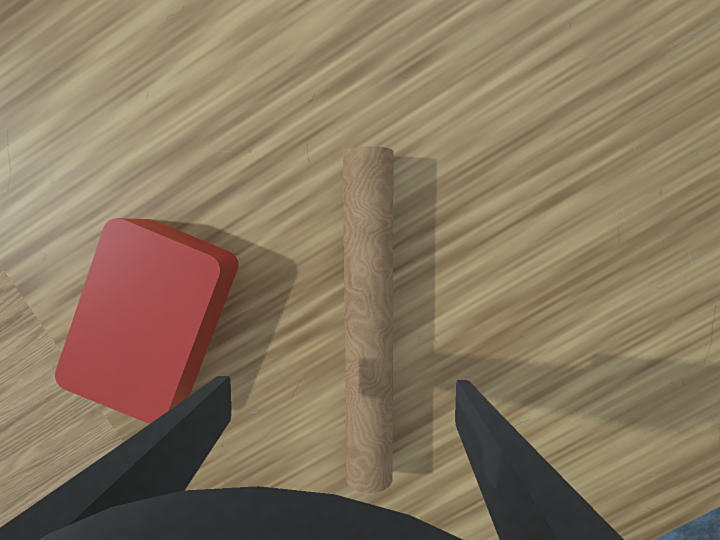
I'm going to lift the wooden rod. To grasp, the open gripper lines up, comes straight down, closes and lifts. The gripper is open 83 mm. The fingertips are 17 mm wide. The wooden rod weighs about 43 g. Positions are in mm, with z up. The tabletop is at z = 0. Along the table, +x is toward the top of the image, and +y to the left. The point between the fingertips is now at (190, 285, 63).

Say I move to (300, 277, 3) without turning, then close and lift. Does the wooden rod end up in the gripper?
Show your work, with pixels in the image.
Open fingertips: (281, 129) and (452, 129)
Their height above the table: 3 mm
Way in: clear.
Between the pads: nothing. They close 3 mm to the side of it.
Answer: No

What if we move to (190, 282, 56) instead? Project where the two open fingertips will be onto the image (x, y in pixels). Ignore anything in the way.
(244, 389) and (459, 393)

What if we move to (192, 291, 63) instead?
(214, 391) and (439, 396)

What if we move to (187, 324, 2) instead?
(196, 352) and (354, 355)

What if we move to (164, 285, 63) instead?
(233, 464) and (453, 469)
